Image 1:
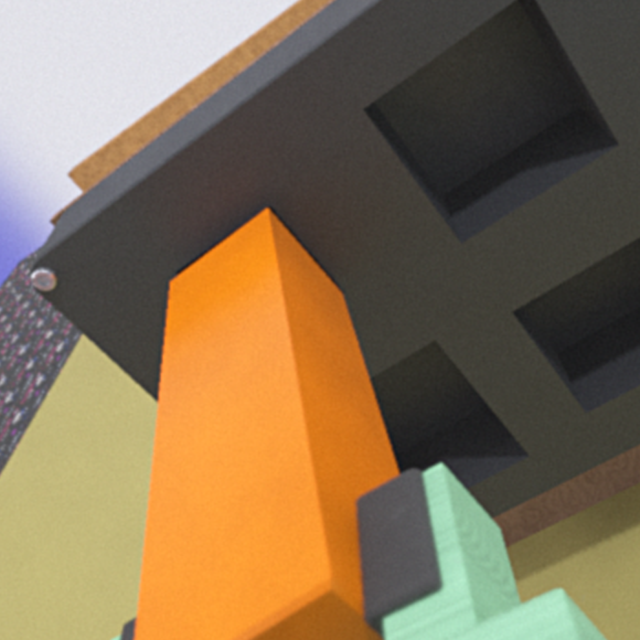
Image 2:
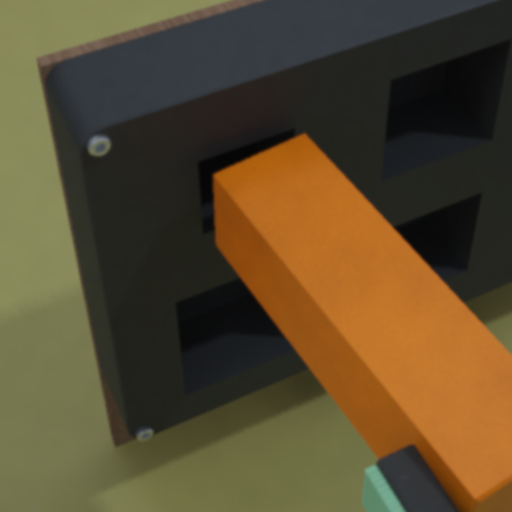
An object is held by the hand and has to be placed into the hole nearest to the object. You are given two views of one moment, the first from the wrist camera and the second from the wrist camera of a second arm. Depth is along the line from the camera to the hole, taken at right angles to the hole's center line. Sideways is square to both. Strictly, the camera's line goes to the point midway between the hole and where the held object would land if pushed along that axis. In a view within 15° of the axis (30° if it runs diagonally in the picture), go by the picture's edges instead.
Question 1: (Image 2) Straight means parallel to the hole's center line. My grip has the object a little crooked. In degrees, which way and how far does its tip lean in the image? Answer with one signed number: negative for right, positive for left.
5°
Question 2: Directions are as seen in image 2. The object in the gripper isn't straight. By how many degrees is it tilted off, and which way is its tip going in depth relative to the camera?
4°, tip toward the camera
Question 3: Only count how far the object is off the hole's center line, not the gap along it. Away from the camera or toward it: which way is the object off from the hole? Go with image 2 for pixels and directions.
toward
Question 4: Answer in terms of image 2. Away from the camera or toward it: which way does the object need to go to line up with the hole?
away
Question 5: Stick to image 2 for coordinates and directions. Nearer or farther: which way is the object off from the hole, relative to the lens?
Nearer
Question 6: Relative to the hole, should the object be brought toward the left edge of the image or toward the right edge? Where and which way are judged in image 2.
It should be brought toward the left edge.
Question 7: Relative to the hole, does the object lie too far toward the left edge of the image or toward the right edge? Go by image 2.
It lies too far toward the right edge.
